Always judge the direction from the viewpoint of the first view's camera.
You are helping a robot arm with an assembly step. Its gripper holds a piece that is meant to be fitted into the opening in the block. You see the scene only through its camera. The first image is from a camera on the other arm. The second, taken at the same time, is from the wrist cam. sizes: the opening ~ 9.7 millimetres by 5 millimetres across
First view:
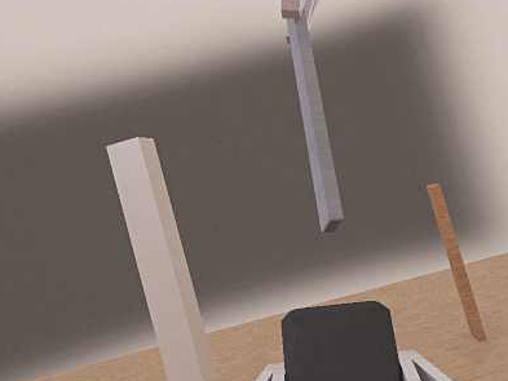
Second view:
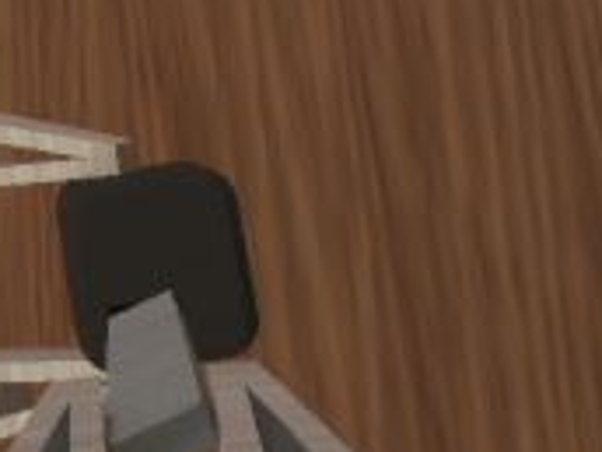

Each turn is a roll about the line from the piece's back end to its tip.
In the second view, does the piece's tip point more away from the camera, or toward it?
Away
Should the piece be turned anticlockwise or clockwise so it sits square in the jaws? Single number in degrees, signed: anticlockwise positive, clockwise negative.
18
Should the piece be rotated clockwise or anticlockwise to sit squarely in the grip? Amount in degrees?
Anticlockwise, 18°
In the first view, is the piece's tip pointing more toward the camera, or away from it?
Toward
